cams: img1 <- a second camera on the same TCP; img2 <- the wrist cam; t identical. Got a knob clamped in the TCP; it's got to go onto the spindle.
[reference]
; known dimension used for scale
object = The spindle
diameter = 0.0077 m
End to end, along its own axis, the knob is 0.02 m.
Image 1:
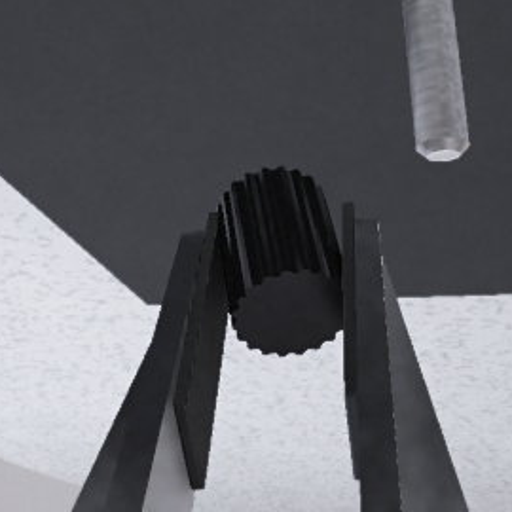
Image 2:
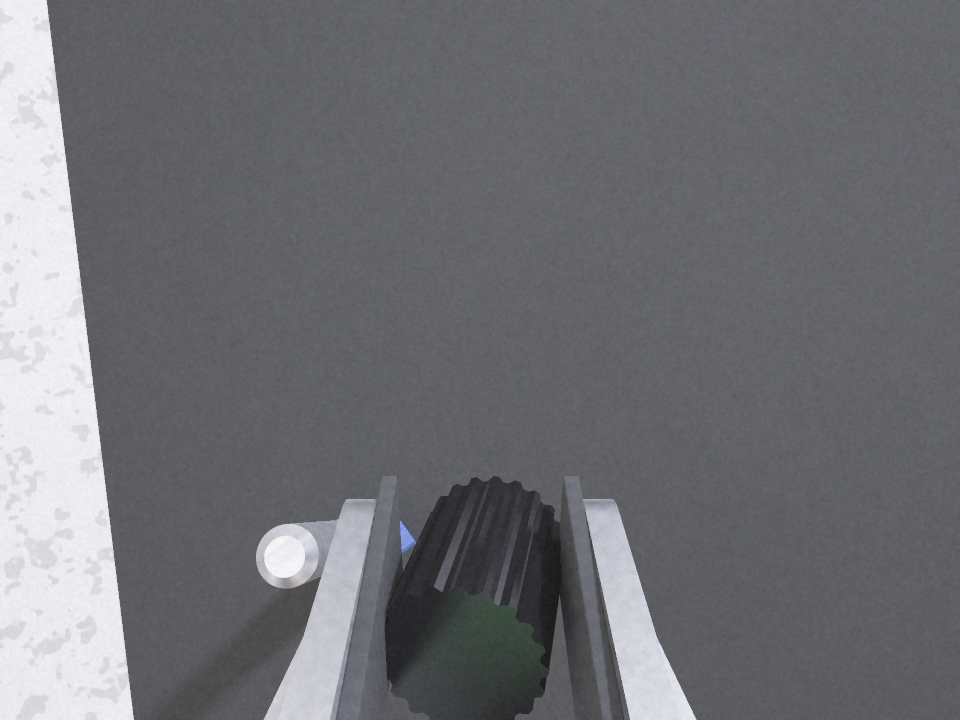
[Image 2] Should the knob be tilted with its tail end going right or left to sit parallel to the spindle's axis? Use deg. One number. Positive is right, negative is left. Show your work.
Leading end at (495, 538)
20 mm back along its center line: (460, 660)
If it were straight, that would be at (500, 547)
The difference has a component of 40.3 px left
At about 11.23 px/mm, that's 40.3 / 11.23 = 3.6 mm
Its tail end leans asin(3.6 / 20) = 10° that way, so its leading end points right
Answer: 10
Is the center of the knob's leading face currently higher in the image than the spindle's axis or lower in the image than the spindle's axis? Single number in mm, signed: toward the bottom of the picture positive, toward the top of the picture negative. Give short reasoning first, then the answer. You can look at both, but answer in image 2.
Leading end at (495, 538), spindle at (284, 556)
Gap along the axis ≈ 5.4 mm
Pushed straight on, it lands at (494, 537)
Its miss has a component of 19.5 px toward the top of the picture
Scale that way ≈ 8.55 px/mm
Offset = 19.5 / 8.55 = 2.3 mm
Answer: -2.3
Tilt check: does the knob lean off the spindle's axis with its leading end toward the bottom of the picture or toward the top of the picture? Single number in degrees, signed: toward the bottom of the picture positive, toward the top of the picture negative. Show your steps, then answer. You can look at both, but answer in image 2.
Leading end at (495, 538)
20 mm back along its center line: (460, 660)
If it were straight, that would be at (500, 547)
The difference has a component of 117.0 px toward the bottom of the picture
At about 11.69 px/mm, that's 117.0 / 11.69 = 10.0 mm
Its tail end leans asin(10.0 / 20) = 30° that way, so its leading end points toward the top of the picture
Answer: -30
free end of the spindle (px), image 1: (443, 155)
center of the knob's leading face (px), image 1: (271, 209)
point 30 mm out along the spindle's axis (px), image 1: (466, 373)
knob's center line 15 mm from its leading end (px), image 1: (287, 285)
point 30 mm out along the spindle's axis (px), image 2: (193, 578)
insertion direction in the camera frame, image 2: [0.00, 0.19, 0.98]
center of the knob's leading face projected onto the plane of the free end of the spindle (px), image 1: (270, 174)
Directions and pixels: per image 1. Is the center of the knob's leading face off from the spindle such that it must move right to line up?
yes
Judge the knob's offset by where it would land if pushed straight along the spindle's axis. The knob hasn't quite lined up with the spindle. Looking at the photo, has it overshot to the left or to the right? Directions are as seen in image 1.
It has overshot to the left.
